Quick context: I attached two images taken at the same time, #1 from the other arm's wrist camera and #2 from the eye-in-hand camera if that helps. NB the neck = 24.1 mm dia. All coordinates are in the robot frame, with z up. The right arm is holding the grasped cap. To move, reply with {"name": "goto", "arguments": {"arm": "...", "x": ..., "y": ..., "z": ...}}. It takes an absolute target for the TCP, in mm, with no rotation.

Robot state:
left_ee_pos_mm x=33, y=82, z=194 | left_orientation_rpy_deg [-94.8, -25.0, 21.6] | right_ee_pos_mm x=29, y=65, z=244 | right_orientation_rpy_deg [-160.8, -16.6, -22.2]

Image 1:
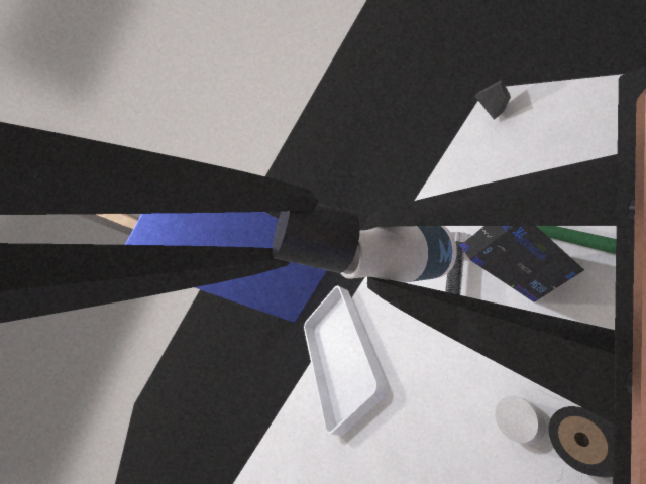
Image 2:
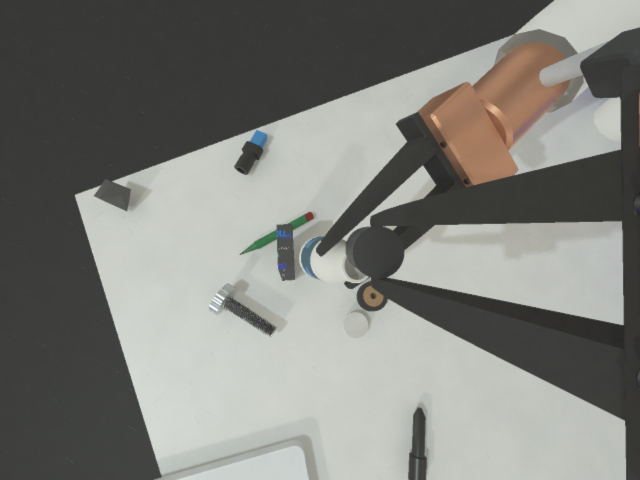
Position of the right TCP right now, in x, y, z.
x=29, y=65, z=244
